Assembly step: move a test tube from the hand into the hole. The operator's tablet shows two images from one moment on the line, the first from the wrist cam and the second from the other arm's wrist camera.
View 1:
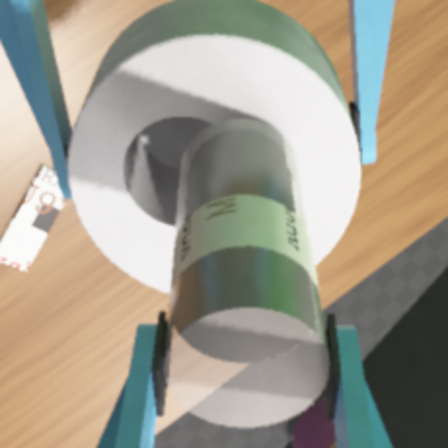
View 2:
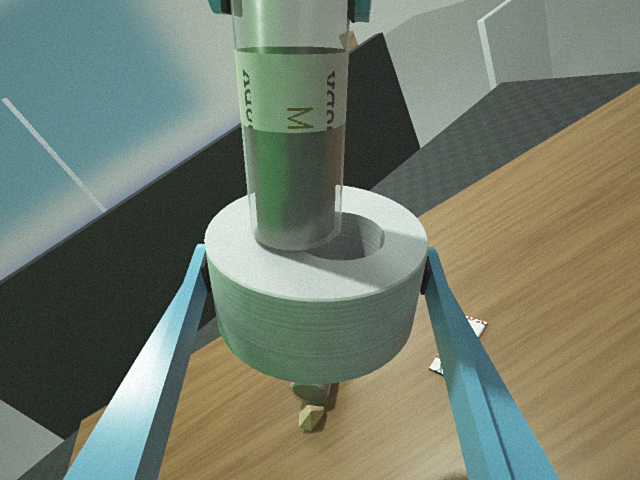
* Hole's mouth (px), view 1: [184, 175]
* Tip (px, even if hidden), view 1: [239, 172]
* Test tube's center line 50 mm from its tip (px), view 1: [244, 306]
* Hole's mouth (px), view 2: [338, 233]
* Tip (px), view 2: [296, 229]
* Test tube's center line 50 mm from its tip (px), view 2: [292, 52]
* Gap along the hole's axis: 0.7 mm
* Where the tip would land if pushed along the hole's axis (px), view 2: [296, 231]
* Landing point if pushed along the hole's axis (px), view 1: [239, 170]
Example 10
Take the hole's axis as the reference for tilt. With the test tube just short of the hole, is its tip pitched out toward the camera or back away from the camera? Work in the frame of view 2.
Out toward the camera
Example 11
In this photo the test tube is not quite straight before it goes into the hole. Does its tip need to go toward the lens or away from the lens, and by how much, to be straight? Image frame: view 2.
Away from the lens, 2.3°
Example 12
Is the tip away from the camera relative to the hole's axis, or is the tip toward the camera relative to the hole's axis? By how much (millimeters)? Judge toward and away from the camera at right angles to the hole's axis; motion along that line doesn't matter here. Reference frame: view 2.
Away, 0.6 mm
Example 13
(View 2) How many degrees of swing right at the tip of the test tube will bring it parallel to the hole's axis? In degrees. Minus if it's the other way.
-0.7
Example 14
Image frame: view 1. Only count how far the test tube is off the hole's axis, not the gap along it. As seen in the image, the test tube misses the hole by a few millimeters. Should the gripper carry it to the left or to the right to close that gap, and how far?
To the left, 13.0 mm
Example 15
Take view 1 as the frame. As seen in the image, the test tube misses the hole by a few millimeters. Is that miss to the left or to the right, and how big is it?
To the right, 13.0 mm
